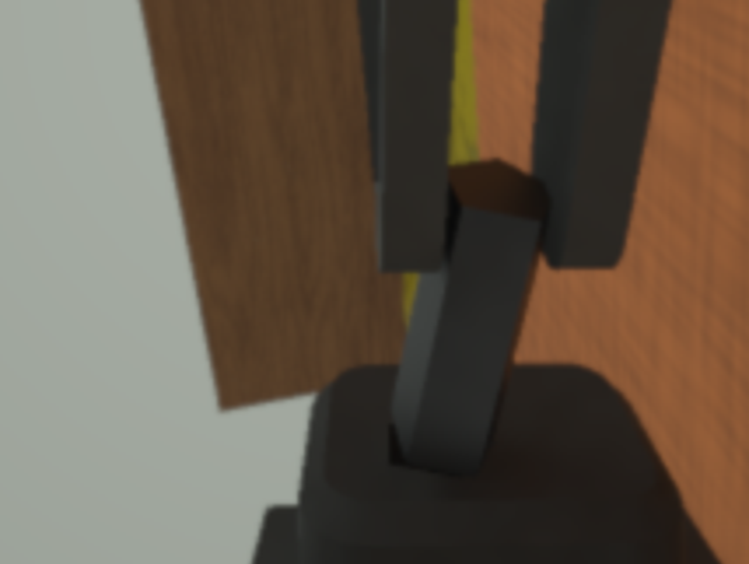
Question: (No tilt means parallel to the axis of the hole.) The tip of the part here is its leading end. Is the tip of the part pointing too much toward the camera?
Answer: No

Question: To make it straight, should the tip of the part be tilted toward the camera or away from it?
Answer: The tip should be tilted 14° toward the camera.

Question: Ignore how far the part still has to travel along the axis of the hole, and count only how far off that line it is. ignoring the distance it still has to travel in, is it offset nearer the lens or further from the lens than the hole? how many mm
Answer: nearer the lens, 2.0 mm

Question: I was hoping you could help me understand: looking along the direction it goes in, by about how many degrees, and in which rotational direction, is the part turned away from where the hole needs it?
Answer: 13° counterclockwise

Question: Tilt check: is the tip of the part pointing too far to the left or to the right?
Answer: left

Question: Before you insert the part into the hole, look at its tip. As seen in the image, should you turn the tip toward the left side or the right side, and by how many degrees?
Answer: The right side, 11 degrees

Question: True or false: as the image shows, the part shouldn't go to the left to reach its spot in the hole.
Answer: False

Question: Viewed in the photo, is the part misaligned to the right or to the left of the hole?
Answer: Right

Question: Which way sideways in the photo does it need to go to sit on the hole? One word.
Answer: left
